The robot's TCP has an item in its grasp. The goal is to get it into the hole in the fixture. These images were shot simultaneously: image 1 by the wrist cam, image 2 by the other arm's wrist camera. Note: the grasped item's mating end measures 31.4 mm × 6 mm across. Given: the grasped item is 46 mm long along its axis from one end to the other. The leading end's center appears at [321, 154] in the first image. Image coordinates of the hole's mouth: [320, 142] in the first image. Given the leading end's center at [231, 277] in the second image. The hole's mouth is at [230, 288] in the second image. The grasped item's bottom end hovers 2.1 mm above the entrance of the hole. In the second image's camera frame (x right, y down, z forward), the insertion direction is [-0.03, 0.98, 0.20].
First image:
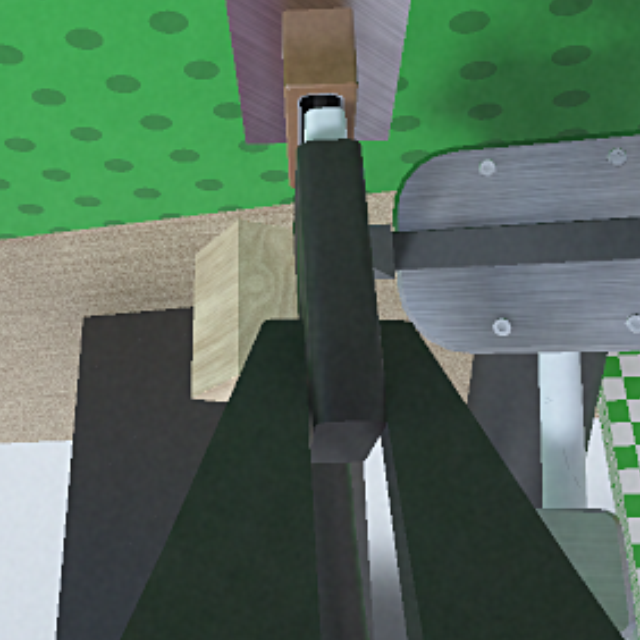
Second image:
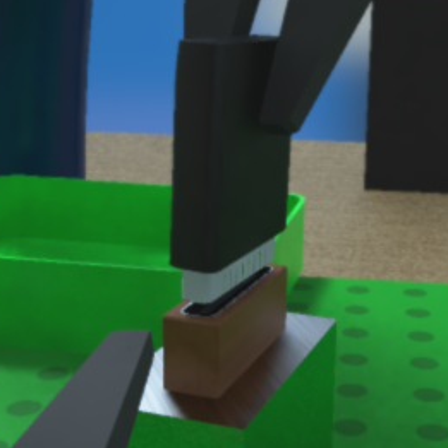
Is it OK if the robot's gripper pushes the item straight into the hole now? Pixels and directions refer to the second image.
Not yet. Twist the item 2.1° anticlockwise, as seen from its tail end. Then slide it straight in.
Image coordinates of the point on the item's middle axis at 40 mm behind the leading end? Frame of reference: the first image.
[339, 398]
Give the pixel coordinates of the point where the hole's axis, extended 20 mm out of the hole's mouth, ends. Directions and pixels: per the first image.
[324, 255]
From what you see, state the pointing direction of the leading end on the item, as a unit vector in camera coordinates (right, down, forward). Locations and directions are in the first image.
[-0.01, -0.89, 0.46]
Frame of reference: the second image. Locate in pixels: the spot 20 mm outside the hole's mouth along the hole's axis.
[231, 188]
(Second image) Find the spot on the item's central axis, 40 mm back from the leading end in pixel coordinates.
[239, 73]
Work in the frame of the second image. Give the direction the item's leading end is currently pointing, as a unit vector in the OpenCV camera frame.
[-0.06, 0.98, 0.20]
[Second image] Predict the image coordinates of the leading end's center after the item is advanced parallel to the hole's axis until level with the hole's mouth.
[230, 288]
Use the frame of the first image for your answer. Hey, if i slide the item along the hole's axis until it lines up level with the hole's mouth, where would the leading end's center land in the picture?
[320, 142]
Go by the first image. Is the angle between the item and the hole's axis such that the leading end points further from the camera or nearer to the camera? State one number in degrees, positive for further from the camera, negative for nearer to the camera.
0.2
